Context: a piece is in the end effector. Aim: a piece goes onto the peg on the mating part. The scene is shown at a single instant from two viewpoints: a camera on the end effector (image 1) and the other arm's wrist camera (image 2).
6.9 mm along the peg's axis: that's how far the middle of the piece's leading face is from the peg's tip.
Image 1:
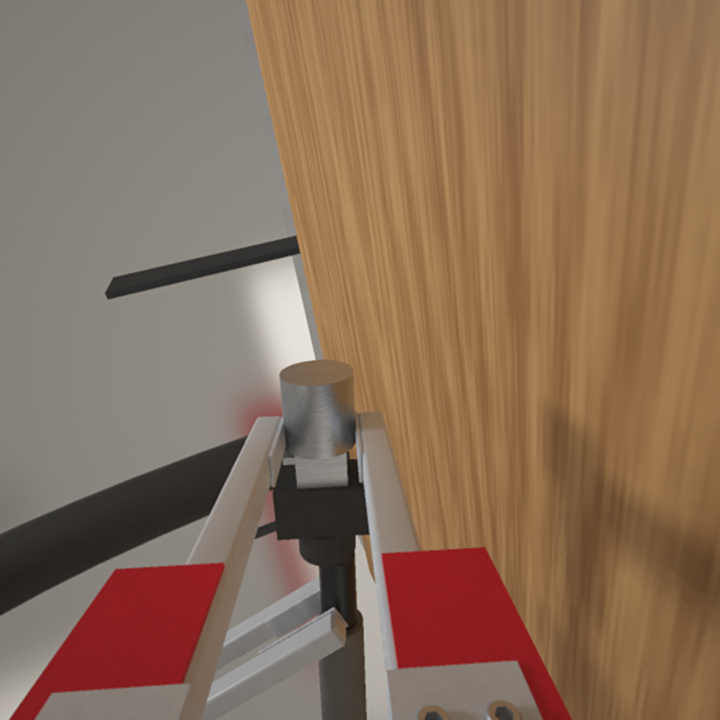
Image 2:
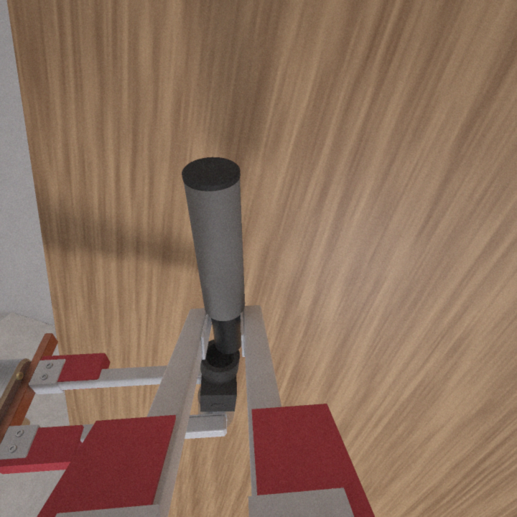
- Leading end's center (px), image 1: (327, 546)
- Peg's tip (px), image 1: (336, 554)
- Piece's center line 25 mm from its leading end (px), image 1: (324, 488)
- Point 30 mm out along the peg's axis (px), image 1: (333, 482)
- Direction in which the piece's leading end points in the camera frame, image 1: [0.03, 0.95, 0.32]
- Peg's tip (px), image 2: (228, 341)
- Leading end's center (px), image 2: (220, 354)
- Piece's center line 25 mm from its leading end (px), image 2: (218, 378)
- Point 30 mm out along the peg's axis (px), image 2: (231, 371)
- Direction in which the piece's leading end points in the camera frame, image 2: [0.11, -0.75, -0.65]
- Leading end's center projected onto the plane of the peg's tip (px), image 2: (219, 347)
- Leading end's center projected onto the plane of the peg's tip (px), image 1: (328, 562)
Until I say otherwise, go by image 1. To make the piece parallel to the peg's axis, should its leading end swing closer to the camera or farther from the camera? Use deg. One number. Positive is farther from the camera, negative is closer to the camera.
-6
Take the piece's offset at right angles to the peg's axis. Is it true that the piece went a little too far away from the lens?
No
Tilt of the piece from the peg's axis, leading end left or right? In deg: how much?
1° right
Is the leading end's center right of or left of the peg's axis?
Left
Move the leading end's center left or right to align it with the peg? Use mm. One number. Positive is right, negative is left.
3.2
